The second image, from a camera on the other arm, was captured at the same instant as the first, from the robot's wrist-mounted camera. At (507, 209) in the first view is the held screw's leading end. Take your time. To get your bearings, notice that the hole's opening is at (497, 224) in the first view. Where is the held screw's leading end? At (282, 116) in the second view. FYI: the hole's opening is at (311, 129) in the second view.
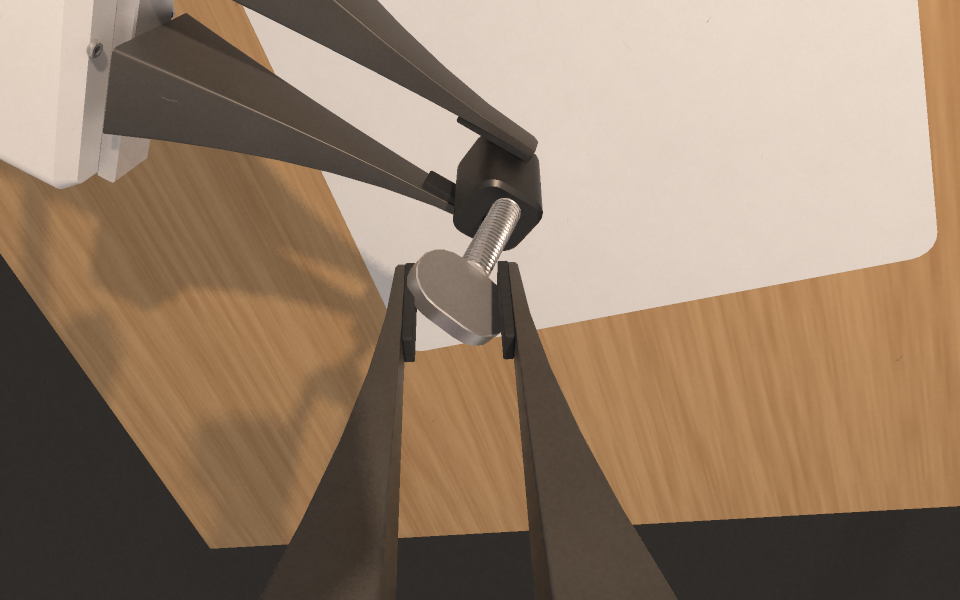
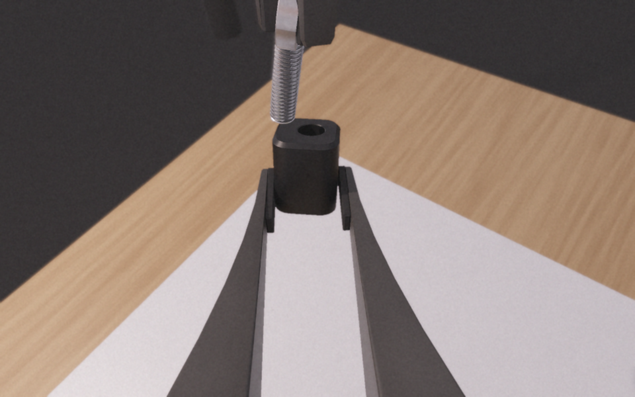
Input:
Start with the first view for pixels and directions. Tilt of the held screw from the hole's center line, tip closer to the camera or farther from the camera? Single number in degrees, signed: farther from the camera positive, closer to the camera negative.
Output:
2
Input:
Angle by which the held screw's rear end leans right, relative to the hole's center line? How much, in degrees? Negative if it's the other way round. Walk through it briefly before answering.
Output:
Tip at (507, 209)
30 mm back along its center line: (467, 280)
If it were straight, that would be at (507, 288)
The difference has a component of 40.0 px left
At about 4.32 px/mm, that's 40.0 / 4.32 = 9.3 mm
Its rear end leans asin(9.3 / 30) = 18° that way, so its tip points right
Answer: -18
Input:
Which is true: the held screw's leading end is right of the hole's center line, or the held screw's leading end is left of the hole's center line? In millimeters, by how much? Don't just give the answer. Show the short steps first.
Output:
Tip at (507, 209), hole at (497, 224)
Gap along the axis ≈ 5.3 mm
Pushed straight in, it lands at (507, 198)
Its miss has a component of 9.7 px right
Scale that way ≈ 3.65 px/mm
Offset = 9.7 / 3.65 = 2.7 mm
Answer: right, 2.7 mm
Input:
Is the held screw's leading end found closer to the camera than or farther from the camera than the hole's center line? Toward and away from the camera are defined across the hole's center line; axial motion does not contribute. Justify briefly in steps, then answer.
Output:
The first view: tip at (507, 209), hole at (497, 224)
The second view: tip at (282, 116), hole at (311, 129)
Let g be the gap along the axis, d the offset away from the first view's camera, and s the offset to the right in the first view
s ≈ 2.6 mm
In the first view it looks -3.7 mm out along the axis: 0.62 g + 0.79 d - 0.01 s = -3.7
In the second view it looks 3.9 mm out along the axis: 0.91 g + 0.21 d + 0.37 s = 3.9
Solving: g = 5.3 mm, d = -8.8 mm
Answer: closer
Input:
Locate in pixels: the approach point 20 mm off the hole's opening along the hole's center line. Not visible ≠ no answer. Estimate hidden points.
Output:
(496, 272)
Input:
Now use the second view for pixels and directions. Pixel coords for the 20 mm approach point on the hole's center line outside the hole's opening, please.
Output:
(311, 67)
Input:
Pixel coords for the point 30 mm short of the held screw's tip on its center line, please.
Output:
(291, 26)
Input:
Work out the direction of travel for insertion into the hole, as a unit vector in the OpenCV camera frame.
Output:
[-0.01, 0.83, 0.56]
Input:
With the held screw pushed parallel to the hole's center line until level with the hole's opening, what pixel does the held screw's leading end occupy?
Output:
(282, 132)
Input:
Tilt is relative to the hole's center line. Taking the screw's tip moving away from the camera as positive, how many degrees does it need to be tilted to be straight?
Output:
-17°
